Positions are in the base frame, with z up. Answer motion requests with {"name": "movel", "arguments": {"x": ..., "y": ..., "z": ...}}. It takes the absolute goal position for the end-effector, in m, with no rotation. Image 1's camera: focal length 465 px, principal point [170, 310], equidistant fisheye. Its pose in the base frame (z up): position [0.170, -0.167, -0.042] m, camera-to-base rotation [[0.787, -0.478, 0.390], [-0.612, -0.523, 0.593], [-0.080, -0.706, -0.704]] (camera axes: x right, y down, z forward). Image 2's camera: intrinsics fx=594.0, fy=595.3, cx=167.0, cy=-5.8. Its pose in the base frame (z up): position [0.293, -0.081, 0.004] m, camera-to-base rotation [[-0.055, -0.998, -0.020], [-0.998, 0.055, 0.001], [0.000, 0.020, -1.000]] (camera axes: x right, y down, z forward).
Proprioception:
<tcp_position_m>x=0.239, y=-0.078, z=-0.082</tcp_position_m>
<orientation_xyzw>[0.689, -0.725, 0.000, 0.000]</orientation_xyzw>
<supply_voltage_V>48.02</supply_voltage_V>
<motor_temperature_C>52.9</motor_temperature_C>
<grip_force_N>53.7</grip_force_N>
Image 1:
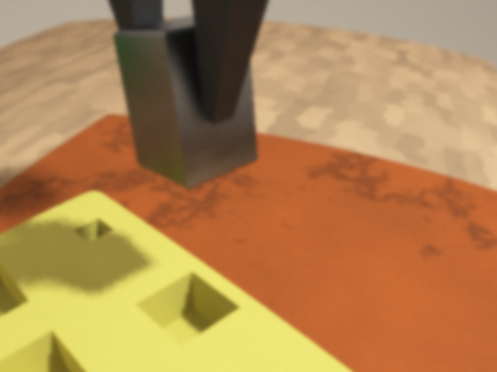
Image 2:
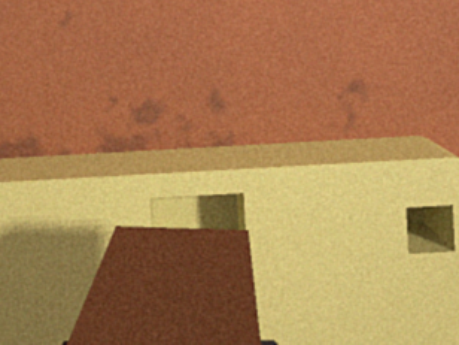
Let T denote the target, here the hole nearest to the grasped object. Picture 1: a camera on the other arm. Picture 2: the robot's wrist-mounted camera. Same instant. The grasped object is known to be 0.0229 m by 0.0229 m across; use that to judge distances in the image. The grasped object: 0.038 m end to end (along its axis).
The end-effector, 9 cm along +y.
{"name": "movel", "arguments": {"x": 0.239, "y": 0.012, "z": -0.082}}
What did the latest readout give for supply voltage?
48.02 V
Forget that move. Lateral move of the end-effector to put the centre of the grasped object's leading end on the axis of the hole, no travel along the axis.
{"name": "movel", "arguments": {"x": 0.229, "y": -0.083, "z": -0.082}}
